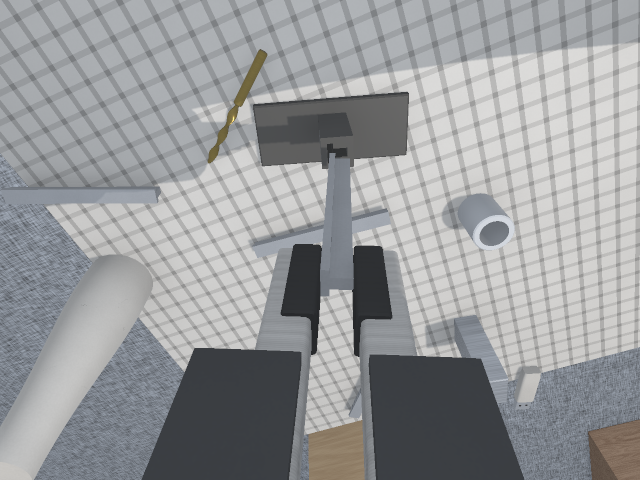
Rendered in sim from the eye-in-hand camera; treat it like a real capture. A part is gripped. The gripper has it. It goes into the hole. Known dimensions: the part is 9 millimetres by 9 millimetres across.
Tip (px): (339, 162)
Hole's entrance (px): (337, 152)
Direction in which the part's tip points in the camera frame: [0.06, -0.52, 0.85]
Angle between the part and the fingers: 0°
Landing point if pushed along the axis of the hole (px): (338, 156)
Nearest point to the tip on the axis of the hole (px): (338, 159)
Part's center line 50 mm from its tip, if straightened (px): (350, 217)
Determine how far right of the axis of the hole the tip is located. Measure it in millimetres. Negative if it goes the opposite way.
0
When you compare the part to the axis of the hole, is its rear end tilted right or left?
Left
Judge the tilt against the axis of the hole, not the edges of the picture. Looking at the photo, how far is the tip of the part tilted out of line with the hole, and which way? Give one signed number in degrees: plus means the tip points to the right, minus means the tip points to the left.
5°
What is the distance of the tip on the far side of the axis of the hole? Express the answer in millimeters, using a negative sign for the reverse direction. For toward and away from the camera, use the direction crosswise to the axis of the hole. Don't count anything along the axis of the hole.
2
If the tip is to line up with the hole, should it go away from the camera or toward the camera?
Toward
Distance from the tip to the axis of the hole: 2 mm
